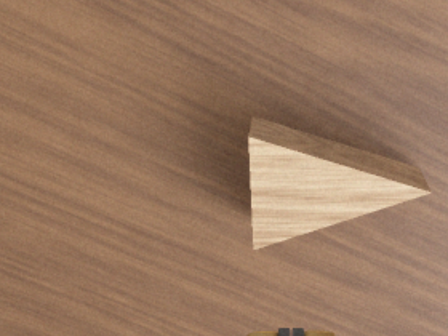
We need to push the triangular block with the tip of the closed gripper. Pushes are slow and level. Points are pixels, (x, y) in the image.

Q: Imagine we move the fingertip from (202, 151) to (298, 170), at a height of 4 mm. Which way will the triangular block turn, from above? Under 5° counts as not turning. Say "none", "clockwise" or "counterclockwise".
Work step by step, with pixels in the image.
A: In the image, it goes mostly right.
The center of mass is at (310, 181). Projected to the push's height, it's at (309, 173).
The push's line passes through the center of mass.
Pushing right, through the center of mass, slides it with almost no turn.
Answer: none
